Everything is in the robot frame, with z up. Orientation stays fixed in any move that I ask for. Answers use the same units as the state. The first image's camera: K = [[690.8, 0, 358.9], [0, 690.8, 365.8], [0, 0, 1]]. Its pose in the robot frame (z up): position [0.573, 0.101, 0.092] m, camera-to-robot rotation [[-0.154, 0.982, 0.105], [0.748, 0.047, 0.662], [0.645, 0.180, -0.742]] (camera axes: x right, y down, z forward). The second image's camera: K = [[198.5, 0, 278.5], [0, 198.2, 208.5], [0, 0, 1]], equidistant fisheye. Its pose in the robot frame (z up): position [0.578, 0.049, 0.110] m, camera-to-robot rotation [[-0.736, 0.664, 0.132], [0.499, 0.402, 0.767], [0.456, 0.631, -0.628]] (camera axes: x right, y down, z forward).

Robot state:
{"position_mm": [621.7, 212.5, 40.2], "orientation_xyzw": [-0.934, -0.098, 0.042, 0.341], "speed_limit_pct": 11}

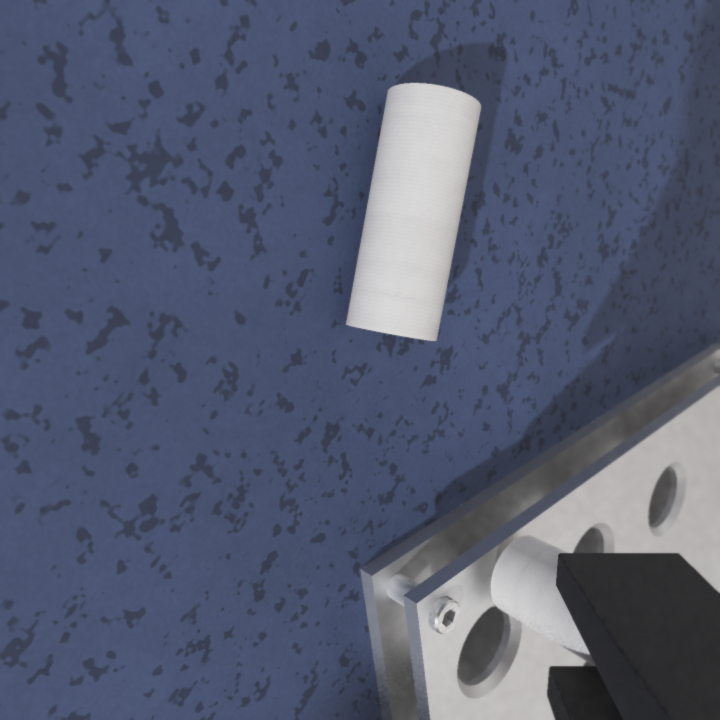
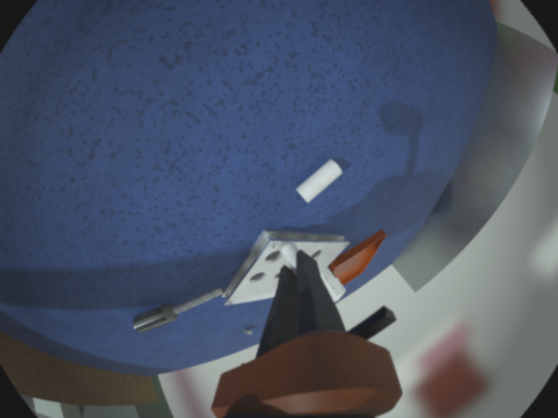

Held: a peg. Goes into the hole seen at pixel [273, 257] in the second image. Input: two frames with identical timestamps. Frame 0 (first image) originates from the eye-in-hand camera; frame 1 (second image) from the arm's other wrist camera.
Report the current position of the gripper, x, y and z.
[621.7, 212.5, 40.2]
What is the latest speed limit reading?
11%
